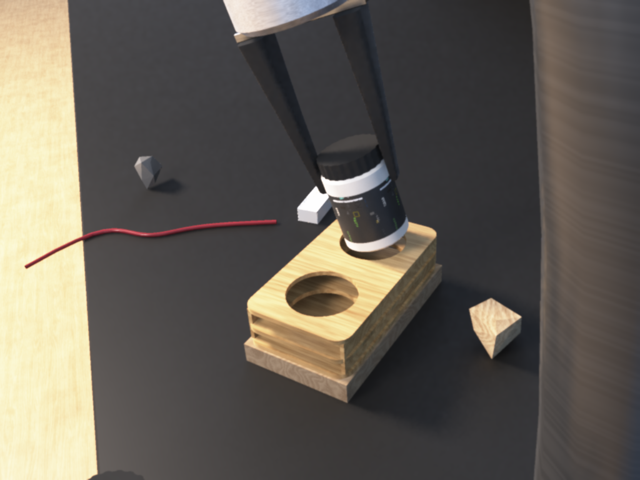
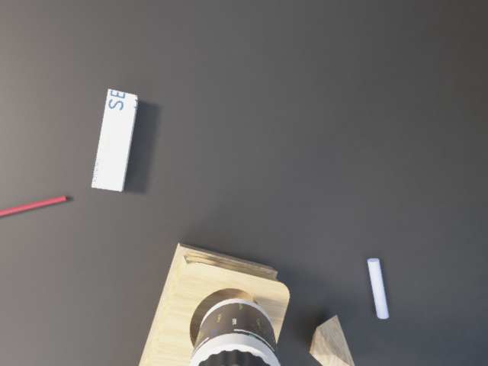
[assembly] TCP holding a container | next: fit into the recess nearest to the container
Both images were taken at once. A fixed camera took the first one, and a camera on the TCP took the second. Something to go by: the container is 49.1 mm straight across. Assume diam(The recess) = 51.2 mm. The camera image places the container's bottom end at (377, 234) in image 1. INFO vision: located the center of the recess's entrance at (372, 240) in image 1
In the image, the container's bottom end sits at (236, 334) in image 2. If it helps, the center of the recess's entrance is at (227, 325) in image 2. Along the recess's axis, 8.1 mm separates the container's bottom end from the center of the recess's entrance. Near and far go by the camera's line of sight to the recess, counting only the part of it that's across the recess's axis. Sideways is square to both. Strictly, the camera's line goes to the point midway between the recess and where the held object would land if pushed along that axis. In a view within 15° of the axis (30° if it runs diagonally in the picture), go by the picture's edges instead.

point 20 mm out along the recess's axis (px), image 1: (372, 218)
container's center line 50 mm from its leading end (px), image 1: (357, 177)
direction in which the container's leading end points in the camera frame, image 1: [0.33, 0.82, 0.47]
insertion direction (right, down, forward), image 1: [0.06, 0.83, 0.55]
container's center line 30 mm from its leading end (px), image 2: (235, 360)
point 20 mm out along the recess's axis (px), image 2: (234, 340)
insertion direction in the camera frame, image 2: [-0.28, 0.01, 0.96]
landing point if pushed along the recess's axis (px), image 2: (233, 328)
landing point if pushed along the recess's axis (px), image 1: (378, 243)

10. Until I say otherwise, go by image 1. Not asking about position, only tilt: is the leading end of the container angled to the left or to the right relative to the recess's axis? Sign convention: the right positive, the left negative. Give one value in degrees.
16

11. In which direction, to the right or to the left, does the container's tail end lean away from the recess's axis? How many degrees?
left, 16°

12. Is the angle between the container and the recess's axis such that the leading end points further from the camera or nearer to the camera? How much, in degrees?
nearer, 3°

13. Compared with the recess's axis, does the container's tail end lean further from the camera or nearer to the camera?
further

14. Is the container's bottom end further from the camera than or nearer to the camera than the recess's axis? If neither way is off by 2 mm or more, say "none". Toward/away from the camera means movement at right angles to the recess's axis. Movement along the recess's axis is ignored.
nearer

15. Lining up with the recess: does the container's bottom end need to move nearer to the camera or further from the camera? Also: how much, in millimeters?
further, 4 mm
